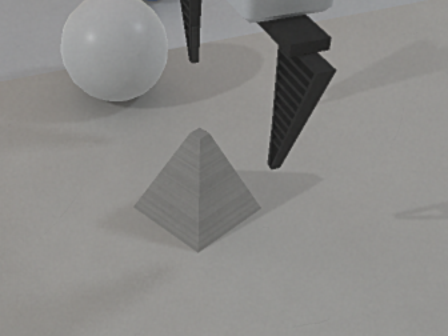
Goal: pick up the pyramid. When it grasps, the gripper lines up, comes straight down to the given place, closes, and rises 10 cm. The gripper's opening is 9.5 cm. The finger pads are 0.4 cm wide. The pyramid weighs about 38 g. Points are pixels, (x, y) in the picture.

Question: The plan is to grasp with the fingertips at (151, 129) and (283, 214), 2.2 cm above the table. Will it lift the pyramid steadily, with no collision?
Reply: Yes.
